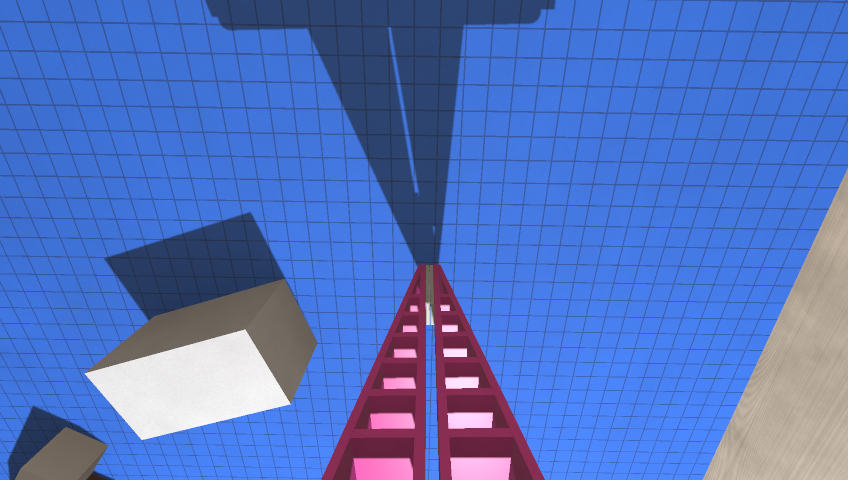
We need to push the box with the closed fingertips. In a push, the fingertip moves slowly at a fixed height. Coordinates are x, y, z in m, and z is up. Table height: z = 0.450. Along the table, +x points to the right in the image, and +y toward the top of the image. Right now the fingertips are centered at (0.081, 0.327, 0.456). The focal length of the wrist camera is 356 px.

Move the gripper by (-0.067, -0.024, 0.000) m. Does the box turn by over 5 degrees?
No
